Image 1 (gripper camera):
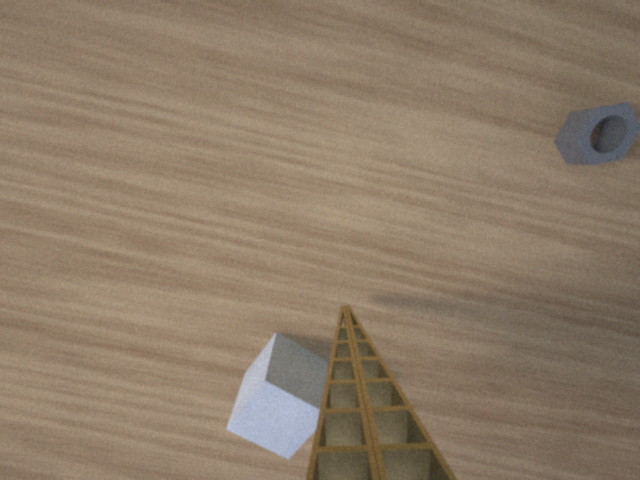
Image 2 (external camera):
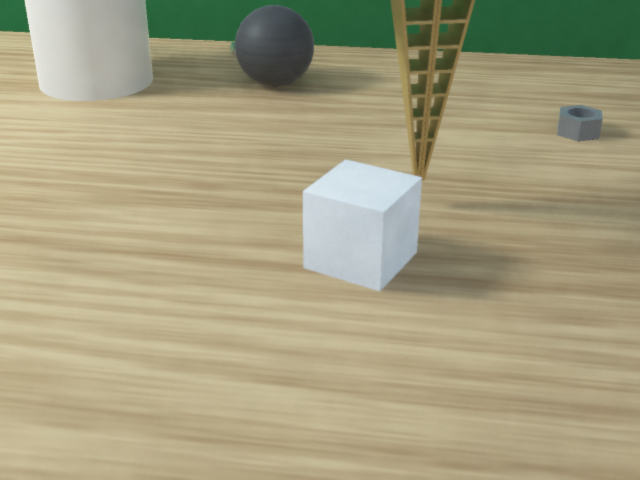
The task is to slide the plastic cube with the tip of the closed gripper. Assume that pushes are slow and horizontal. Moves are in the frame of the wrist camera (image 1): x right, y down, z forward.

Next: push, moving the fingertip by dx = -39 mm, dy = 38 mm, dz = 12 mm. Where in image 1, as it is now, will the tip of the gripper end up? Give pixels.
[278, 367]

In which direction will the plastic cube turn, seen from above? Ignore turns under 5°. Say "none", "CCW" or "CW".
CCW

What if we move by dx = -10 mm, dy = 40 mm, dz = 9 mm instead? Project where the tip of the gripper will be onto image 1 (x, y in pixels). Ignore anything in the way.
[326, 373]

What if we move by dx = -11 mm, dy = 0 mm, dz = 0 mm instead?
[325, 309]
